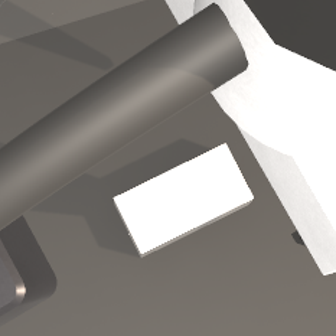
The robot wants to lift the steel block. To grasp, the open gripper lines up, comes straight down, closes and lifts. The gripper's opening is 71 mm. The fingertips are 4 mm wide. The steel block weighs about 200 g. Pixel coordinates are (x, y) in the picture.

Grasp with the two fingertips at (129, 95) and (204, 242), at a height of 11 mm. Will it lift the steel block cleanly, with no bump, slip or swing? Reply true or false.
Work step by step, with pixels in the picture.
Way in: clear.
The fingers overlap it by 8 mm from their tips.
Width at the pads: 25 mm
Once gripped, the pads press on it head-on.
Weight: about 200 g
Center of mass: (182, 201), 1 mm horizontally from the middle of where it's gripped
The pads can hold that.
Answer: true
